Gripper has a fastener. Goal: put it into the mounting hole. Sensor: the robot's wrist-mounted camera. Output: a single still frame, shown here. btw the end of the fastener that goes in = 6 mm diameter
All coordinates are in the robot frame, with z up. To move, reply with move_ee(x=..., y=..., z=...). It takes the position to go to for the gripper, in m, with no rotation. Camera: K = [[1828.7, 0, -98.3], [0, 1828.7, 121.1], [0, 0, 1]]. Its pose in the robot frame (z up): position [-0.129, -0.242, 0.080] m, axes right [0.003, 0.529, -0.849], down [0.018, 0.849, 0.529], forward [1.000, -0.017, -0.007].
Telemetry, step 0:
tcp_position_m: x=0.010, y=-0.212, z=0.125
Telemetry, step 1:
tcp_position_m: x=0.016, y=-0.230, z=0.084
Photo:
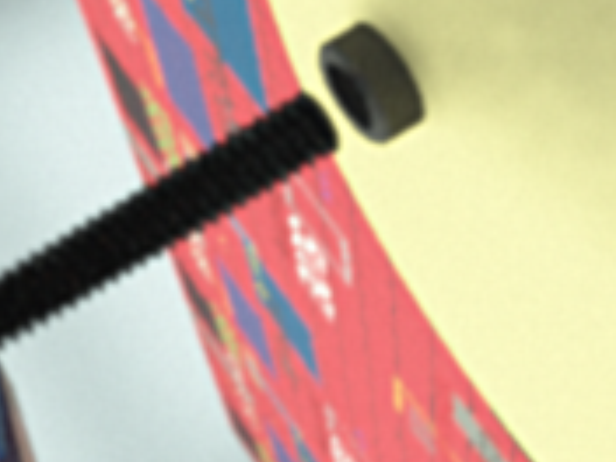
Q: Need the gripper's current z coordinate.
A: 0.084
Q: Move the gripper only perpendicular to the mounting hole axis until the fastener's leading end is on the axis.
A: move_ee(x=0.015, y=-0.231, z=0.084)
